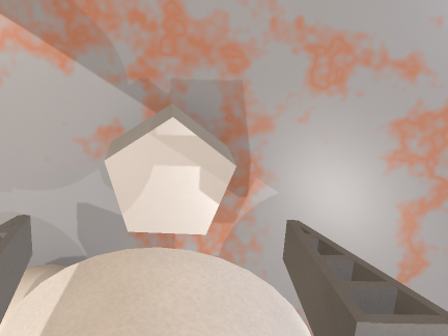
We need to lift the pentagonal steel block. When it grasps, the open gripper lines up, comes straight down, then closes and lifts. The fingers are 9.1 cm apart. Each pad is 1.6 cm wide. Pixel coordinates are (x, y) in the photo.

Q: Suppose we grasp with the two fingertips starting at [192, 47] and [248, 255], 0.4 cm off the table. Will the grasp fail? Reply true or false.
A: true
